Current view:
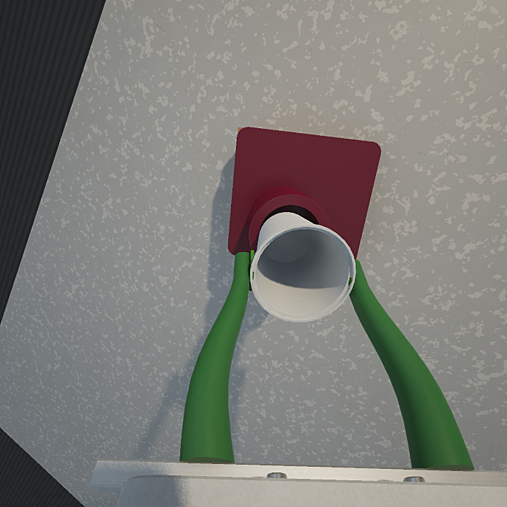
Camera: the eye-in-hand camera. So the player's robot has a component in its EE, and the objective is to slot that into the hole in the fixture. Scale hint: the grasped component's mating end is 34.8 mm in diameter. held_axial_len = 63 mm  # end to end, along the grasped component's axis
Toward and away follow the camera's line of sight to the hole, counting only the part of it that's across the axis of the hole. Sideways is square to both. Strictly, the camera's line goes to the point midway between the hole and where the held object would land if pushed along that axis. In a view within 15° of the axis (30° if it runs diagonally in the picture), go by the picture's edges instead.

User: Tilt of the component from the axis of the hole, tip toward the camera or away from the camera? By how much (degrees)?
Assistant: 0°
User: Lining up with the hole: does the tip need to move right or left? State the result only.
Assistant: right
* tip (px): (285, 238)
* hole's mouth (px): (289, 235)
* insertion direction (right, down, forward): [-0.02, -0.32, 0.95]
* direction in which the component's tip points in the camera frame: [-0.03, -0.32, 0.95]
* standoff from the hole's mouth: 6.0 mm
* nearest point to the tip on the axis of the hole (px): (291, 238)
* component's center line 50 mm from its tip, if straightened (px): (297, 266)
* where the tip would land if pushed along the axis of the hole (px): (284, 236)
